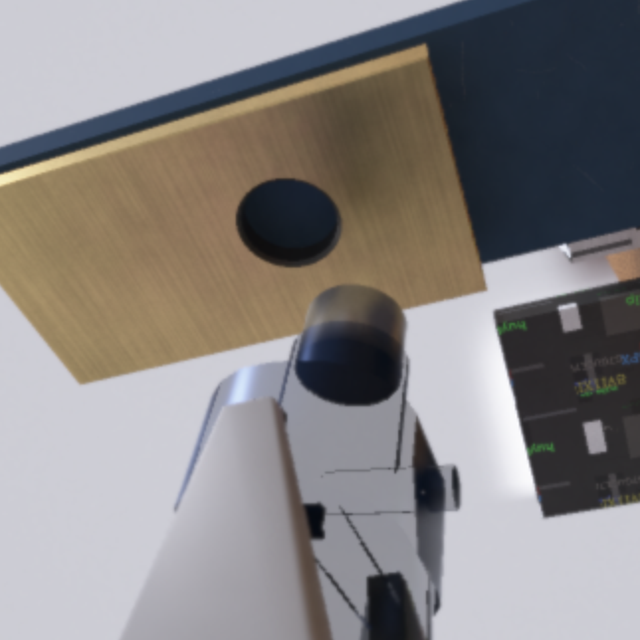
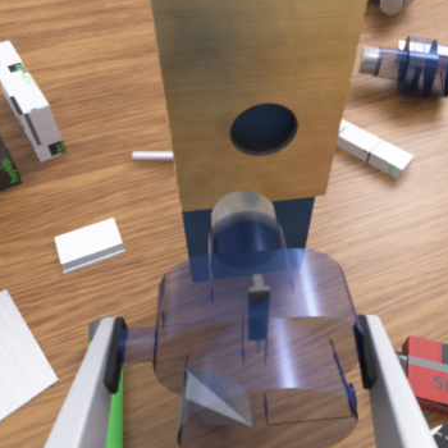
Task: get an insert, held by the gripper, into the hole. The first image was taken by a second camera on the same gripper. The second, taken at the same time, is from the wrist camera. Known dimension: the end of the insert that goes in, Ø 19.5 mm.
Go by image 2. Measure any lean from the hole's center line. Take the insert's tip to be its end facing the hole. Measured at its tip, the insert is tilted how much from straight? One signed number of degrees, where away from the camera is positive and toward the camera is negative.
+9°
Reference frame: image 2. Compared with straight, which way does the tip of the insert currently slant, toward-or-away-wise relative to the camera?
Away from the camera
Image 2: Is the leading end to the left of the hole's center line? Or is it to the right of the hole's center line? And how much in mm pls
12.6 mm left
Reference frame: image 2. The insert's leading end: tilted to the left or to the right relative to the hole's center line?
right
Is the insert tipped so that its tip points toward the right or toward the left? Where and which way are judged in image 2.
Its tip points toward the right.
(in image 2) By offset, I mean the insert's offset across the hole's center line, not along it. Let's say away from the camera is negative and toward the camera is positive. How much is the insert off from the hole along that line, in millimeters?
-10.2 mm
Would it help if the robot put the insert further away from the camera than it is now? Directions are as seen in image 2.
No
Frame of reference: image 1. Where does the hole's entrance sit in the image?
(288, 224)
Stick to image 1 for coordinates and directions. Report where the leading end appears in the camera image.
(357, 318)
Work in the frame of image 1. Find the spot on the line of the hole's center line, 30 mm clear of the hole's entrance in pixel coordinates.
(274, 315)
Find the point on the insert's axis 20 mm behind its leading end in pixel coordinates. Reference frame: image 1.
(342, 401)
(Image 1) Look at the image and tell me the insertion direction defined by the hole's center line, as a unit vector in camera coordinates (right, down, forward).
[0.01, -0.64, 0.77]
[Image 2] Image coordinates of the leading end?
(242, 213)
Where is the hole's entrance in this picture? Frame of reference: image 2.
(264, 131)
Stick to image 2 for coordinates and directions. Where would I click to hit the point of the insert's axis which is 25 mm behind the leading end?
(250, 276)
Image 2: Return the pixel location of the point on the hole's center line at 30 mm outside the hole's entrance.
(283, 200)
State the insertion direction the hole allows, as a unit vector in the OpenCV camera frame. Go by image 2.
[-0.17, -0.75, 0.64]
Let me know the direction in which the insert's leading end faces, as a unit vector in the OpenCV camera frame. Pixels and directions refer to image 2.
[-0.10, -0.65, 0.76]
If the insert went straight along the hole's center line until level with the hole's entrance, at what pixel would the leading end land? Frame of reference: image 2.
(232, 161)
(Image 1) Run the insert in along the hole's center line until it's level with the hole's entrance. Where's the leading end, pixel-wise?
(358, 249)
